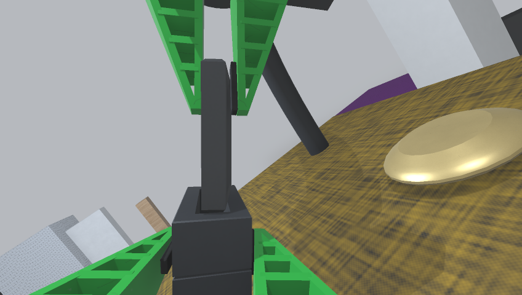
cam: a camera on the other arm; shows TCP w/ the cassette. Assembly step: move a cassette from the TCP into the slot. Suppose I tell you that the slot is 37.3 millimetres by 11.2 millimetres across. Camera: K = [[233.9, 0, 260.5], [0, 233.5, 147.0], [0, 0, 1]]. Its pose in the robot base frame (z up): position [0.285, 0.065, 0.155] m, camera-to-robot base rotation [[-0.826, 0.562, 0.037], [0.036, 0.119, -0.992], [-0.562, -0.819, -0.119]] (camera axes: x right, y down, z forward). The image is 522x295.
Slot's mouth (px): (212, 198)
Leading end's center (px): (219, 199)
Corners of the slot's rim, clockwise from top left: (199, 188), (223, 187), (230, 211), (195, 213)
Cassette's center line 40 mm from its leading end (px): (219, 95)
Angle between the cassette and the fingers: 17 degrees
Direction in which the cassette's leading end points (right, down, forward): [-0.01, 1.00, 0.04]
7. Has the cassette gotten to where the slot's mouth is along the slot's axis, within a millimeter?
Yes
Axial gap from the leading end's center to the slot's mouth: 0.4 mm
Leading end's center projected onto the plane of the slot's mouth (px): (219, 200)
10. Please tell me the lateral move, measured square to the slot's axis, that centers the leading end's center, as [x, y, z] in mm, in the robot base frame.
[2.9, -3.7, 1.6]
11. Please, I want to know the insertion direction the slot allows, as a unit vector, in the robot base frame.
[0.57, 0.08, -0.82]
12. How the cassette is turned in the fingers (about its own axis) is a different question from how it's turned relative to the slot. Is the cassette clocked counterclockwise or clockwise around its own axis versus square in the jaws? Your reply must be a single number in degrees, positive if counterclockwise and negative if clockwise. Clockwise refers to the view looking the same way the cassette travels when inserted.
-8
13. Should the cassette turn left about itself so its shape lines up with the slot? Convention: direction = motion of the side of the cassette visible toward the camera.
No
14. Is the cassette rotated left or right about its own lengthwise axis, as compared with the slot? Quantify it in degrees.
Left, 8 degrees
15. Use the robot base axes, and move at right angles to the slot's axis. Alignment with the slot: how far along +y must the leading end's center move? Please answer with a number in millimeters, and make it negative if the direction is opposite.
-3.7
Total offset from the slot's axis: 5.0 mm
